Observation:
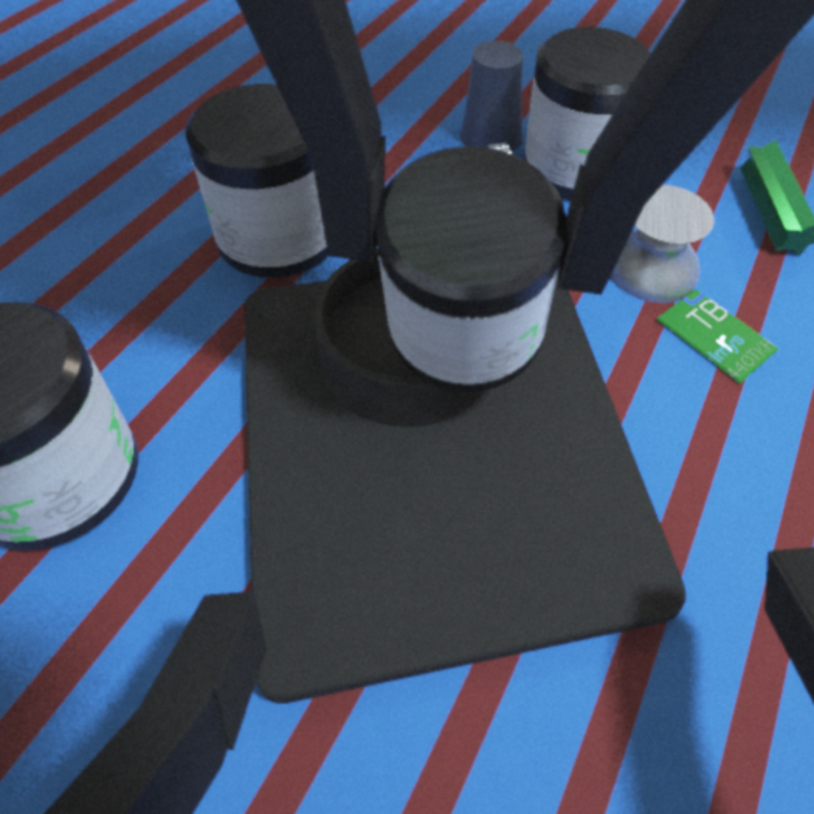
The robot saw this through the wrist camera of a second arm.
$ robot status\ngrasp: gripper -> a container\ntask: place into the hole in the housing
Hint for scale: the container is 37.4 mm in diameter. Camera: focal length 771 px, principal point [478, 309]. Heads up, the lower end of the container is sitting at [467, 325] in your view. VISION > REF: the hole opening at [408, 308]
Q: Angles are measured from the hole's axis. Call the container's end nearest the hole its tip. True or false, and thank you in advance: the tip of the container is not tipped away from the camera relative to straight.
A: False

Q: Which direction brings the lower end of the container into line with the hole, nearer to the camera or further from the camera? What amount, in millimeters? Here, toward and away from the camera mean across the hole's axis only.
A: further, 8.1 mm

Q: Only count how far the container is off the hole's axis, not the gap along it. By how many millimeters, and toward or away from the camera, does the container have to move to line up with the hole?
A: 8.1 mm away from the camera.

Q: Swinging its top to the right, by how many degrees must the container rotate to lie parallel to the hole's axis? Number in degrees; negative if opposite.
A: +1.2

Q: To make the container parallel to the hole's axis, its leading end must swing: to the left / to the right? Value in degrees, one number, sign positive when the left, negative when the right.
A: +1.2

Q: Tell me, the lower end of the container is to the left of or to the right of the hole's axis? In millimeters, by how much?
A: right, 14.6 mm

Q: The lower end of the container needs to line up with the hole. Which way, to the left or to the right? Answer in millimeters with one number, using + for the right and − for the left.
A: -14.6

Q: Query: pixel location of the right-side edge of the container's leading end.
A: [535, 325]

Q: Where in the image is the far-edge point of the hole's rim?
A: [410, 248]

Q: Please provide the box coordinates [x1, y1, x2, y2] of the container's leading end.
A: [398, 267, 535, 387]

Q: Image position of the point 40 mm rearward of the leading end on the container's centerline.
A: [471, 226]

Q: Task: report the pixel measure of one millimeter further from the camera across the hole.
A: 3.0

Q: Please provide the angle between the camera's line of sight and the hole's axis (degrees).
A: 41.1°

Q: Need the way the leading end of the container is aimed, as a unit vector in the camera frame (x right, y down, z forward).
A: [-0.03, 0.51, 0.86]

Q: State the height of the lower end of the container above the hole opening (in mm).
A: 3.2 mm

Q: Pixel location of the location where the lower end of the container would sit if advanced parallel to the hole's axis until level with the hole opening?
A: [466, 333]
